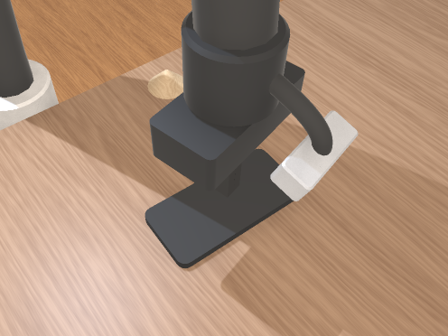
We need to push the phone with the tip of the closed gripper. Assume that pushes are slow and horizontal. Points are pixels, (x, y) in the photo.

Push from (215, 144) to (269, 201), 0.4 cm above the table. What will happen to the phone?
It slides, and turns clockwise by about 40° (seen from above).
